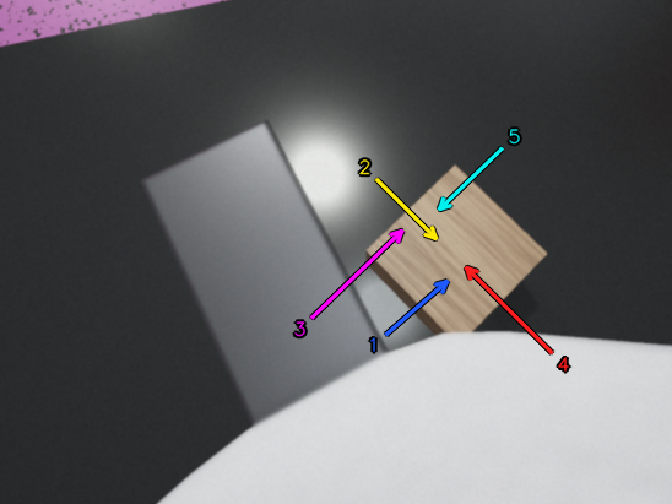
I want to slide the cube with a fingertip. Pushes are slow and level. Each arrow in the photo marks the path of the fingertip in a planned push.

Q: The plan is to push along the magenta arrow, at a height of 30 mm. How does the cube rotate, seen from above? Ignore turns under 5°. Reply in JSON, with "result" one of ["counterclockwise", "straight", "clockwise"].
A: {"result": "clockwise"}
